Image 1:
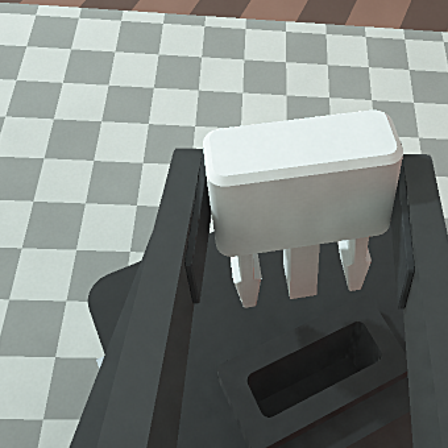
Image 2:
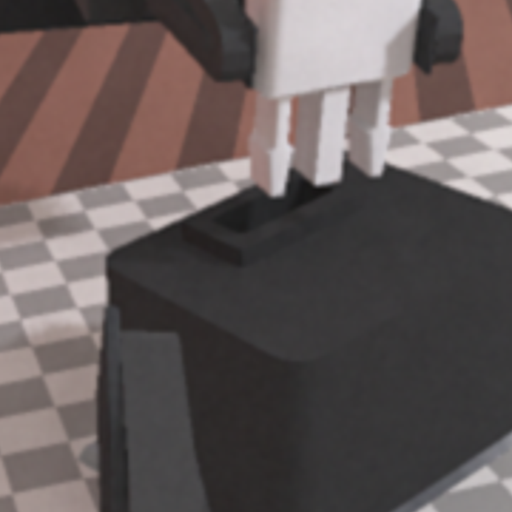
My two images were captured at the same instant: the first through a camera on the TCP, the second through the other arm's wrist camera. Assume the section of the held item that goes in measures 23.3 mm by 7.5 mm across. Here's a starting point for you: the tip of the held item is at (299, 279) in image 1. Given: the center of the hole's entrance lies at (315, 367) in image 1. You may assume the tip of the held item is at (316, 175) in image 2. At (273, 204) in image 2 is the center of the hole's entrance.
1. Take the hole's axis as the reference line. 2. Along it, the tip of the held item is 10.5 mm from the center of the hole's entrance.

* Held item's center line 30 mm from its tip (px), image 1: (302, 173)
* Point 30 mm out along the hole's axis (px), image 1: (333, 290)
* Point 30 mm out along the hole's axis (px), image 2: (273, 46)
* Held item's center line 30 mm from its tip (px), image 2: (332, 7)
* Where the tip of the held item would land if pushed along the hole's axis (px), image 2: (315, 230)
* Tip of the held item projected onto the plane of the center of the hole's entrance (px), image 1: (295, 305)
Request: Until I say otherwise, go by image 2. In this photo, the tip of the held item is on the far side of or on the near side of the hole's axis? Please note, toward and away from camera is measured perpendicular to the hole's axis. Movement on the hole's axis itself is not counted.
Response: Near side
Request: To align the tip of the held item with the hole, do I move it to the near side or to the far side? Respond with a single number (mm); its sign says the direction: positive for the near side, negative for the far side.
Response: -10
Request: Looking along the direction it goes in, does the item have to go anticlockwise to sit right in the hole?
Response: Yes
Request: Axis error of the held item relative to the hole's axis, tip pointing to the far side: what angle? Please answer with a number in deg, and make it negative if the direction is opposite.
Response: 2
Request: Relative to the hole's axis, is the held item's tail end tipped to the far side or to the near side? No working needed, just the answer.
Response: Near side
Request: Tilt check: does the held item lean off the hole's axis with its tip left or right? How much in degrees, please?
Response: Left, 4°
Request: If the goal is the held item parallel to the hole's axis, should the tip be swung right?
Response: Yes
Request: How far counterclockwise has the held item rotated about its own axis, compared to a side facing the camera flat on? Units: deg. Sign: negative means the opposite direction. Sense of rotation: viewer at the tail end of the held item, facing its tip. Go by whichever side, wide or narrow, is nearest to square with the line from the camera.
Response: 32
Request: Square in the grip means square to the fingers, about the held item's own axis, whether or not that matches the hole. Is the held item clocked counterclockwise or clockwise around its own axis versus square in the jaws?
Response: Counterclockwise
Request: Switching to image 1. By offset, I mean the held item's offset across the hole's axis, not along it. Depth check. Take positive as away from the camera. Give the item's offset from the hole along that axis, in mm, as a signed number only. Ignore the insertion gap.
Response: +11
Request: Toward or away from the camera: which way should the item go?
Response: Toward the camera
